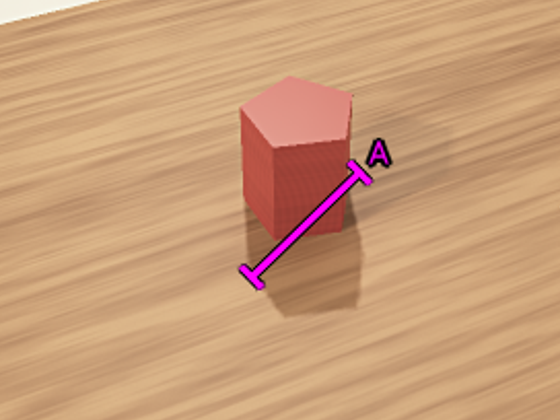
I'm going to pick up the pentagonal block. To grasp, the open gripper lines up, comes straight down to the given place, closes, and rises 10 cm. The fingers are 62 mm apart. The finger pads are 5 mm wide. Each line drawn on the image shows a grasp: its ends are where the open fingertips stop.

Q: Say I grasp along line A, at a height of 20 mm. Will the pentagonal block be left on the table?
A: Yes
